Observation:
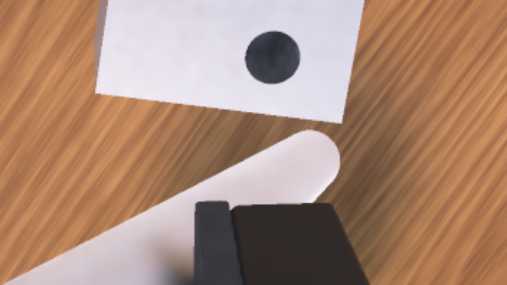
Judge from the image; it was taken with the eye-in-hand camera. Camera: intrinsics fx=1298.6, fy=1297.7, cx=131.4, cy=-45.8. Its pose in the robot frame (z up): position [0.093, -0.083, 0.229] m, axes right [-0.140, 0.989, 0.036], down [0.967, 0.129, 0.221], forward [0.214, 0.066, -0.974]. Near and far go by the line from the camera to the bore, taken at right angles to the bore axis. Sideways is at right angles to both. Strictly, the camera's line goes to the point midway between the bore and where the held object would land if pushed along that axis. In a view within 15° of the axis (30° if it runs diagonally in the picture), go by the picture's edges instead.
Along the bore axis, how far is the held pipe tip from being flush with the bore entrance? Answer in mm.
41.7 mm
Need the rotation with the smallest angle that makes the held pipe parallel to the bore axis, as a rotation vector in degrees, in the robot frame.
[-18, 15, 0]
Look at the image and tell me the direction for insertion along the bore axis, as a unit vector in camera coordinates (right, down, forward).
[-0.04, -0.22, 0.97]
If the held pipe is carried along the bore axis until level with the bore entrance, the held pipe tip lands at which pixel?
(266, 62)
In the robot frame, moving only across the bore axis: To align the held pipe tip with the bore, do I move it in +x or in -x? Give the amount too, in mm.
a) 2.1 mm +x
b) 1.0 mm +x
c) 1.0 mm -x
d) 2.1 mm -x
c
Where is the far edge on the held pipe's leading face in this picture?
(321, 188)
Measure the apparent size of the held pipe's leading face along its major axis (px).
61 px
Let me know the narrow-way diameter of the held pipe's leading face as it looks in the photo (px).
58 px
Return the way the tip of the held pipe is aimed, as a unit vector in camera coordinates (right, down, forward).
[0.24, 0.07, 0.97]
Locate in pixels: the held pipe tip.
(310, 160)
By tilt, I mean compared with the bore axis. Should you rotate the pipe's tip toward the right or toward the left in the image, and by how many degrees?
Toward the left, 7°
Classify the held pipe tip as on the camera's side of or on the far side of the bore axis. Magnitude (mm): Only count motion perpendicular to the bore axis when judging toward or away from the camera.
Far side, 0.3 mm
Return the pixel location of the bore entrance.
(272, 57)
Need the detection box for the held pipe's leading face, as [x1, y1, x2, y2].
[280, 130, 340, 190]
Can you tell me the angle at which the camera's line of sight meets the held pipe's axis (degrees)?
8 degrees
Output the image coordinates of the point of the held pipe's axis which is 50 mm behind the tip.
(253, 203)
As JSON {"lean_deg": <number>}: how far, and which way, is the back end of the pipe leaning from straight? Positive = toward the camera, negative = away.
{"lean_deg": 22}
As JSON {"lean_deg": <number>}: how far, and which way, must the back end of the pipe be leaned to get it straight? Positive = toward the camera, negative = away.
{"lean_deg": -22}
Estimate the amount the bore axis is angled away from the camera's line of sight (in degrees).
19 degrees
